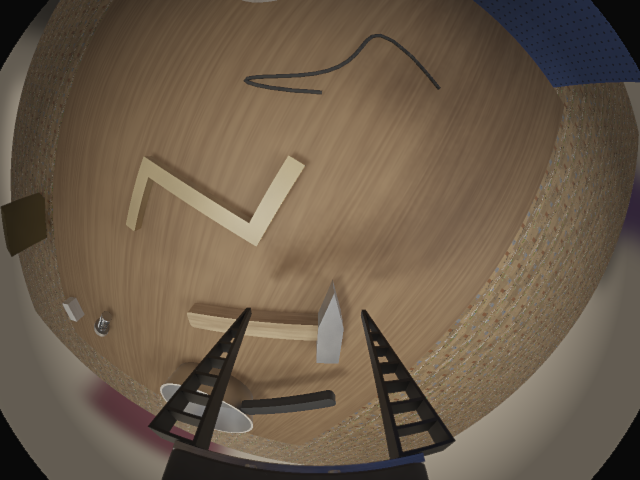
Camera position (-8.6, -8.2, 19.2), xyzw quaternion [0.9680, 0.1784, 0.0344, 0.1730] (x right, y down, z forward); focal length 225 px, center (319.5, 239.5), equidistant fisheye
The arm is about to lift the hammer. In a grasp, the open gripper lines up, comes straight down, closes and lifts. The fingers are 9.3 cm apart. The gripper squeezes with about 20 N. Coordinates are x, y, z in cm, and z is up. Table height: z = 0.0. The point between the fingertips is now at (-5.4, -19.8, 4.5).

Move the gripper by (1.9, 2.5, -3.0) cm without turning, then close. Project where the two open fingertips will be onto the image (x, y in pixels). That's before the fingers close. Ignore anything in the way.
(284, 277) and (384, 277)

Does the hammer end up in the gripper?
No.
